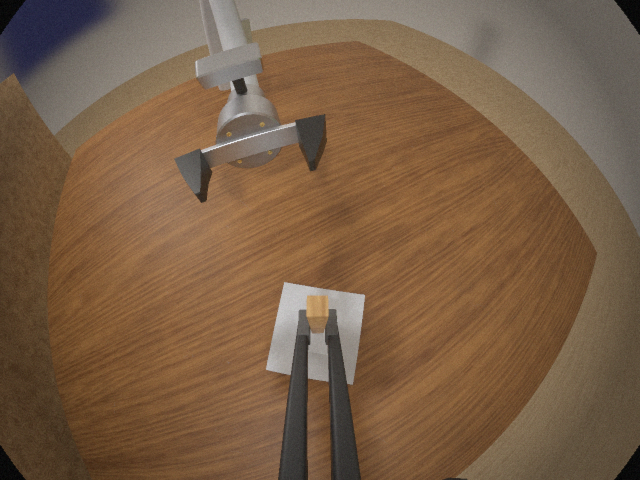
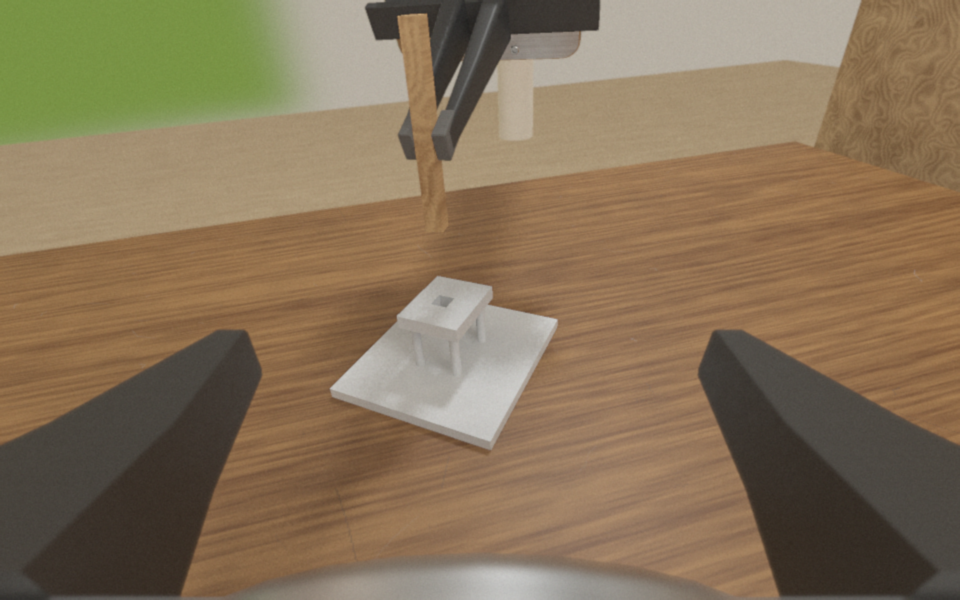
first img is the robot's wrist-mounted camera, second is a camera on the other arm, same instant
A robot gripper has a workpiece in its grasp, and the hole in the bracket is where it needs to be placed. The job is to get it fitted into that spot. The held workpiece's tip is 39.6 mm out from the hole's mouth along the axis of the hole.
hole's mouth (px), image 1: (318, 329)
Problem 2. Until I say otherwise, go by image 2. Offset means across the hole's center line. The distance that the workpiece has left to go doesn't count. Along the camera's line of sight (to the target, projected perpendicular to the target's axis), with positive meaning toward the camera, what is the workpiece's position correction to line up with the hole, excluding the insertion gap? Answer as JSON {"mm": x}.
{"mm": 1.5}
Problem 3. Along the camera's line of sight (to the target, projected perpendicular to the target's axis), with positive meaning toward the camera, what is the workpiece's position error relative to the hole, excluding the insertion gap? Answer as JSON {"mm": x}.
{"mm": -1.5}
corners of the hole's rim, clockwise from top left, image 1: (314, 324), (324, 325), (322, 335), (312, 333)
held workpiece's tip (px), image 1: (317, 327)
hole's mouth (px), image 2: (442, 301)
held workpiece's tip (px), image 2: (437, 228)
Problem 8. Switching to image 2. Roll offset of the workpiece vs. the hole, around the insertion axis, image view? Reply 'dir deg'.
ccw 10
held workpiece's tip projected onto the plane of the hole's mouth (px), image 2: (445, 299)
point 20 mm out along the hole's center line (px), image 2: (438, 266)
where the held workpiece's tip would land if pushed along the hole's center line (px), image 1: (317, 331)
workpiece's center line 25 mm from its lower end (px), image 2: (431, 176)
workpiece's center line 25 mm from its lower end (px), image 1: (317, 323)
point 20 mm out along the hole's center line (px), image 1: (318, 327)
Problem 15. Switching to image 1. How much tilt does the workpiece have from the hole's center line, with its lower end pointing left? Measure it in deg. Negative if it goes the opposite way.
0
